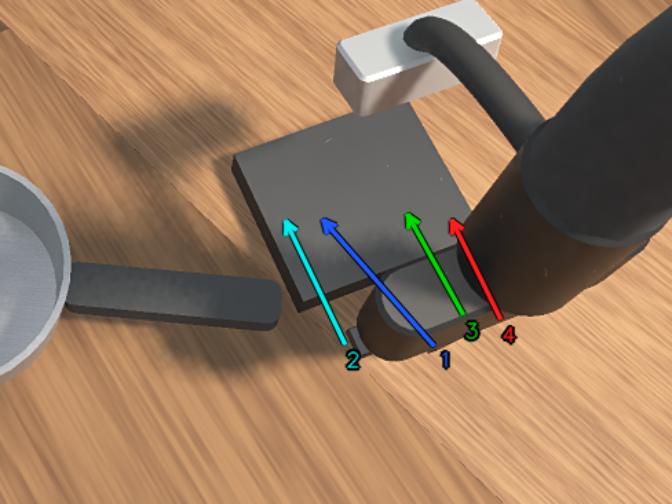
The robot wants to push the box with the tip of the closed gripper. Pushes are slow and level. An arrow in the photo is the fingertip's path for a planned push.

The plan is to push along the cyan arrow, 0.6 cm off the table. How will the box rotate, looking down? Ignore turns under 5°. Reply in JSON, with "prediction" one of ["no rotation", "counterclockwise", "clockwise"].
{"prediction": "clockwise"}
